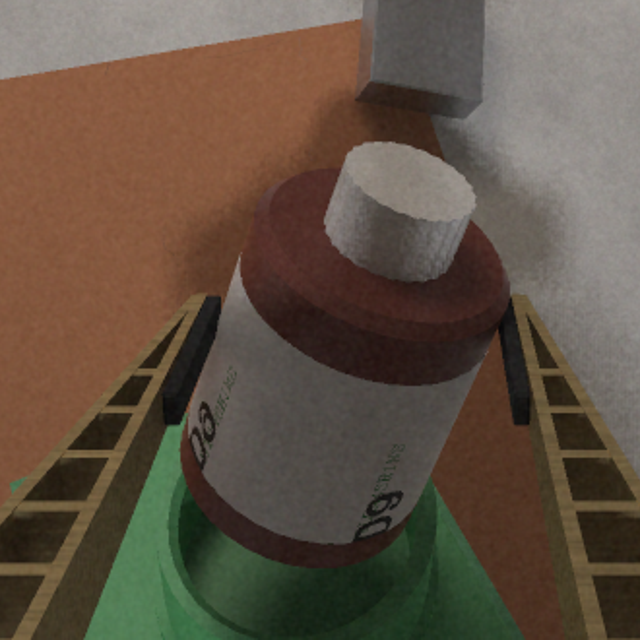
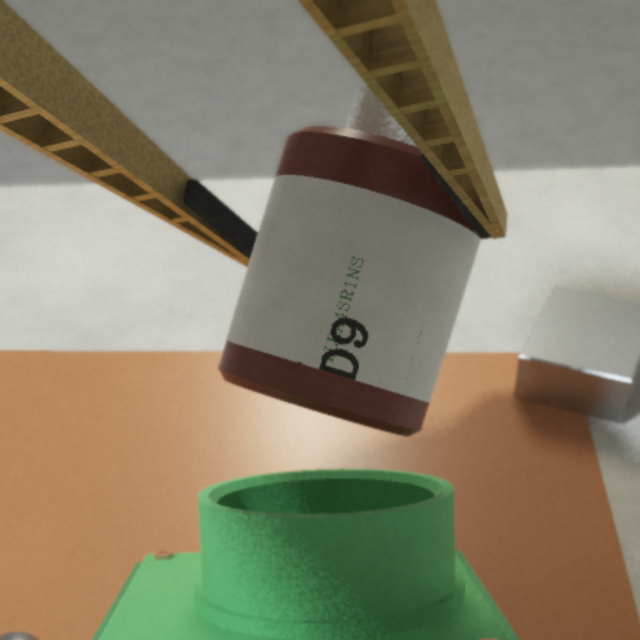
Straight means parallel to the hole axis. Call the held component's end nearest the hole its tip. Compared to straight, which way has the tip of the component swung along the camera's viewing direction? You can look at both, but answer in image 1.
Toward the camera
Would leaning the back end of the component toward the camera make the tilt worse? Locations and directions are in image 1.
No
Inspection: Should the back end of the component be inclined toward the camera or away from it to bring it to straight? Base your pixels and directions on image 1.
The back end should be inclined 11° toward the camera.
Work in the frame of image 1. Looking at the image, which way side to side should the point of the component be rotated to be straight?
Right
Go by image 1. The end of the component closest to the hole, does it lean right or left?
It leans left.
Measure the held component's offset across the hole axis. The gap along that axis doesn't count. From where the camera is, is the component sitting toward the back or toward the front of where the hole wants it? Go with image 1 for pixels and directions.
front
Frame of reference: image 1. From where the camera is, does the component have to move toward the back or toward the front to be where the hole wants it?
back
